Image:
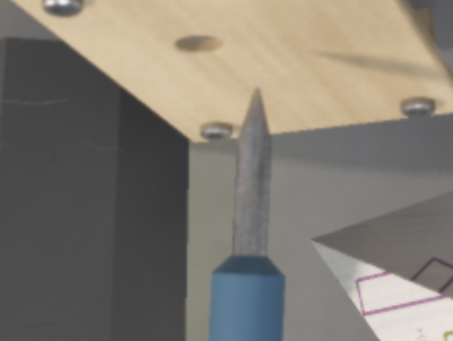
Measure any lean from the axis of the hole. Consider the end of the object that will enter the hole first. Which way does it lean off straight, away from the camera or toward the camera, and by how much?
Toward the camera, 13°
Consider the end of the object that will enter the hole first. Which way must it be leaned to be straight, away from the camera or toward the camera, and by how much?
Away from the camera, 13°
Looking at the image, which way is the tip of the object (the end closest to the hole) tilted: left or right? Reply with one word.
right
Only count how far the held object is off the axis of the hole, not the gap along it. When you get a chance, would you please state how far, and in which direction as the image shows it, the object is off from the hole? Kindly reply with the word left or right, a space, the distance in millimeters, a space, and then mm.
right 6 mm
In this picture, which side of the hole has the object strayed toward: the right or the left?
It has strayed toward the right.
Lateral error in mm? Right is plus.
6 mm
